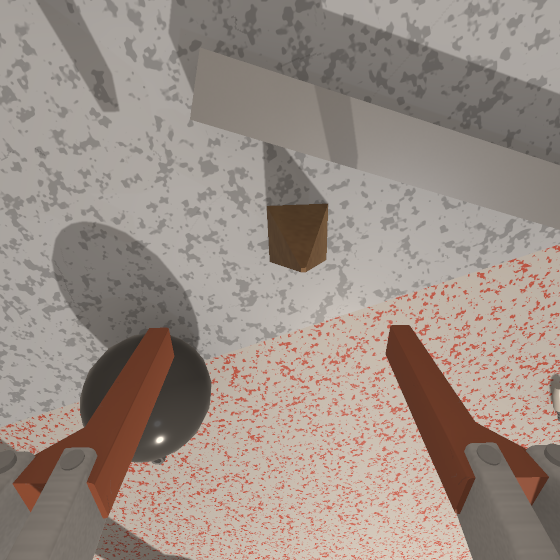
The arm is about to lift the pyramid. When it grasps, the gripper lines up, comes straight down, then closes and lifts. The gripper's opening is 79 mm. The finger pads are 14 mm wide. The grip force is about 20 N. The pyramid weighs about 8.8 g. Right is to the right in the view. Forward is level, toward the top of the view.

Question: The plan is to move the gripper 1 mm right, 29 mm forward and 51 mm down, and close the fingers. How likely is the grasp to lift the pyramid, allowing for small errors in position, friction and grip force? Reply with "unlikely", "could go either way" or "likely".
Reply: could go either way

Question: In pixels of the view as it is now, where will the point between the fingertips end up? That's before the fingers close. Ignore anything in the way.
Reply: (280, 221)

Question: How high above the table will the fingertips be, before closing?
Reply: 17 mm
